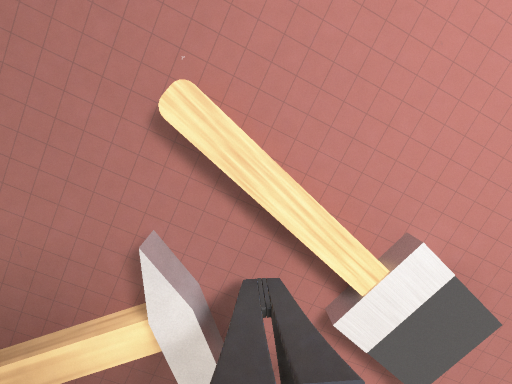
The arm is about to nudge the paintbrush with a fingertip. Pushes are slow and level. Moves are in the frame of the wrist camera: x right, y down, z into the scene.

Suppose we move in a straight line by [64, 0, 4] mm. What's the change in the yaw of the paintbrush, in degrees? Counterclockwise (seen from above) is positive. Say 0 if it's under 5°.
0
